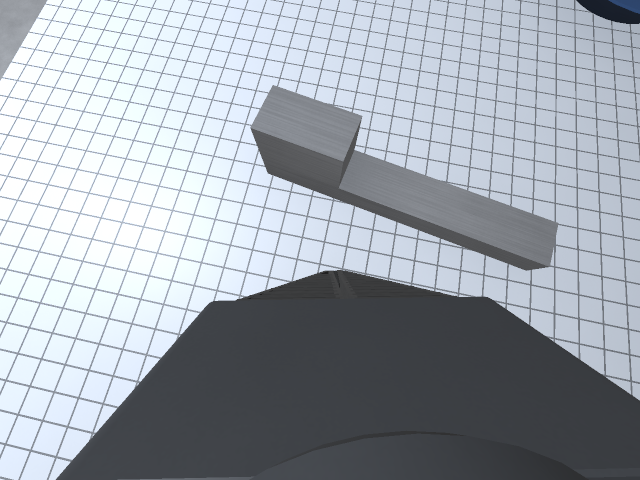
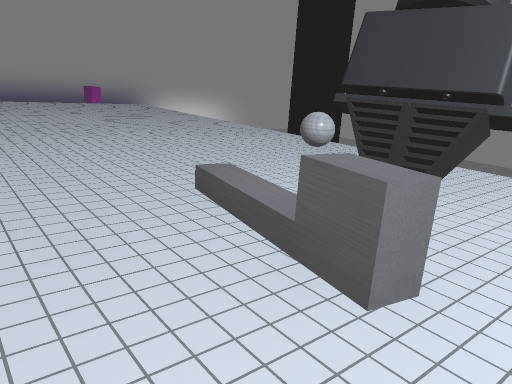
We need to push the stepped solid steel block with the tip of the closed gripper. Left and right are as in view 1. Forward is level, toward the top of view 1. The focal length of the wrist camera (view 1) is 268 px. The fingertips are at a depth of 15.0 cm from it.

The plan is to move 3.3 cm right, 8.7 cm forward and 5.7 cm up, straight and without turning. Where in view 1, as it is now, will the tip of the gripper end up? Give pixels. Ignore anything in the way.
(418, 62)

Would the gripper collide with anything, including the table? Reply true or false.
false

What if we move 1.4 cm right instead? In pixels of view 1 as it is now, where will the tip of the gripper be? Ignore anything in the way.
(360, 278)

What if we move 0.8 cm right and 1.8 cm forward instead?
(348, 247)
